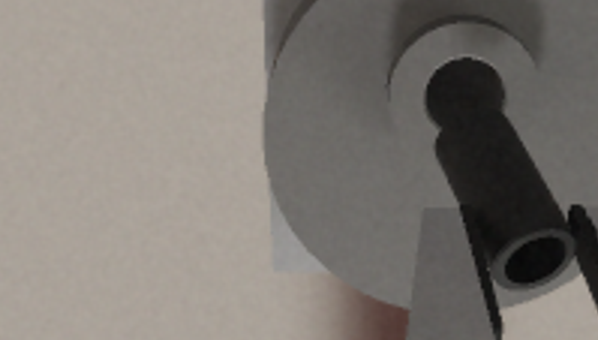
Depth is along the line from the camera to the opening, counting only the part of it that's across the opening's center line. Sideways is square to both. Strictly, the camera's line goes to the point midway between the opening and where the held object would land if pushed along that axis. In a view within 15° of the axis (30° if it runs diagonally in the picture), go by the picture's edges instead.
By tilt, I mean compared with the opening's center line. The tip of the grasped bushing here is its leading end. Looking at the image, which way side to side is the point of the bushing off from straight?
Left

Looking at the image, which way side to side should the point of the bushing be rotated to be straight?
Right

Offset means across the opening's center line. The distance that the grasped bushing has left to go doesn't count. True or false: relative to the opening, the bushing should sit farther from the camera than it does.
False

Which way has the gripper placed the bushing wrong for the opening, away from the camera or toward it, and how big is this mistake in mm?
Away from the camera, 3.1 mm.

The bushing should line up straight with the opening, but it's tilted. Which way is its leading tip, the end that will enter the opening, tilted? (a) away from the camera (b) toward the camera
b

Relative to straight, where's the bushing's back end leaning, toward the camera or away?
It's leaning away from the camera.

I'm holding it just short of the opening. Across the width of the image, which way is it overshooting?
To the left.

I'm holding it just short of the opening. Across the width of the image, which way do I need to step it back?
To the right.

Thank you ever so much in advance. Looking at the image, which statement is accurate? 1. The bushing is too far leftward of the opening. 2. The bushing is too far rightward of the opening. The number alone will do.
1
